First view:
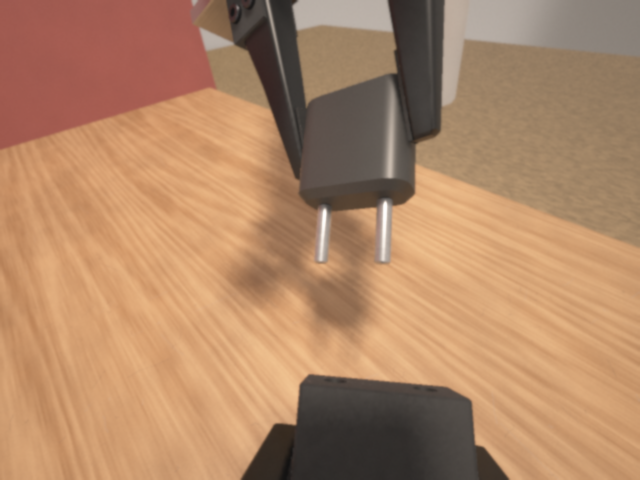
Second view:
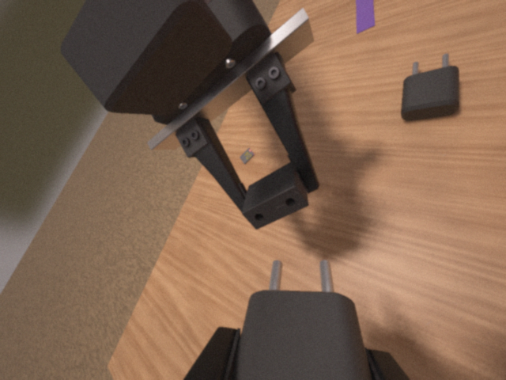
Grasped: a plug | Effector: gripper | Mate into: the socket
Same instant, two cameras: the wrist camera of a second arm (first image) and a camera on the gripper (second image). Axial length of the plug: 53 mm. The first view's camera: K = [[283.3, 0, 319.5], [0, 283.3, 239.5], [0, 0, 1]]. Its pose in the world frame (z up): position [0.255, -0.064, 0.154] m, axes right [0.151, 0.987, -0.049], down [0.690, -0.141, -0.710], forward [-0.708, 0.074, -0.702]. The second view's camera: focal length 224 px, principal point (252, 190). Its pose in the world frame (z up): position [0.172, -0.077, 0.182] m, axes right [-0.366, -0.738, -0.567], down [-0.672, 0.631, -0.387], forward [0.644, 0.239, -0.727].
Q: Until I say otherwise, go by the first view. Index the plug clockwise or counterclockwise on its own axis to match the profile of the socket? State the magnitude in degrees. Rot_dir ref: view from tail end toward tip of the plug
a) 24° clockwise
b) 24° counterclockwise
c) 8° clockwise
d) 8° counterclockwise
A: b
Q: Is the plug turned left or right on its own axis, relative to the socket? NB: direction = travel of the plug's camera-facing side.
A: Left
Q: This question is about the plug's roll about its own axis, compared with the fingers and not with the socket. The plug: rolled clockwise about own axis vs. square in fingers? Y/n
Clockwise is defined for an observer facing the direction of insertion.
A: No
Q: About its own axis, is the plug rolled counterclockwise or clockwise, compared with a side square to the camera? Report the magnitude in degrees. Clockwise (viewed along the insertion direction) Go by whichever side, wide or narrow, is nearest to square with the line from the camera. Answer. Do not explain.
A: 24° clockwise
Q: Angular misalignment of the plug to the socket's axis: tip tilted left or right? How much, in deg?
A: 1° left
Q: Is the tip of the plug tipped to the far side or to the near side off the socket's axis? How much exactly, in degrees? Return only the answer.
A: 6° to the far side
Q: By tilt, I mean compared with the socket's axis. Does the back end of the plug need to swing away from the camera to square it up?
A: Yes
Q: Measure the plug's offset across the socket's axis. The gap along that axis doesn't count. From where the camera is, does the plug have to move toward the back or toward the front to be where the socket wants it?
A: front
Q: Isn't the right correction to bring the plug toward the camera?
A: Yes
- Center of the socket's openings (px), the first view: (379, 384)
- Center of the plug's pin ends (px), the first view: (349, 263)
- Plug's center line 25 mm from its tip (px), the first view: (354, 181)
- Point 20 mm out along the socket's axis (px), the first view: (380, 291)
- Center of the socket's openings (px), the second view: (274, 209)
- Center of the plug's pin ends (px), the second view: (300, 263)
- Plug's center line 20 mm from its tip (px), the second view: (300, 308)
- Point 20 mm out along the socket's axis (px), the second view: (272, 238)
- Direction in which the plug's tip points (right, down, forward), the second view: [0.19, -0.47, 0.86]
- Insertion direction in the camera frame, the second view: [0.11, -0.54, 0.83]
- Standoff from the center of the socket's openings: 29 mm
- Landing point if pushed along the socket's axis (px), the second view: (297, 217)
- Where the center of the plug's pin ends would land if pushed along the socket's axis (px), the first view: (345, 374)
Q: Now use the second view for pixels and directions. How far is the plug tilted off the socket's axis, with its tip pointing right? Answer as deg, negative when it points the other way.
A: 4
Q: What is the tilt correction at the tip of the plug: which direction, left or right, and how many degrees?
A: Left, 4°
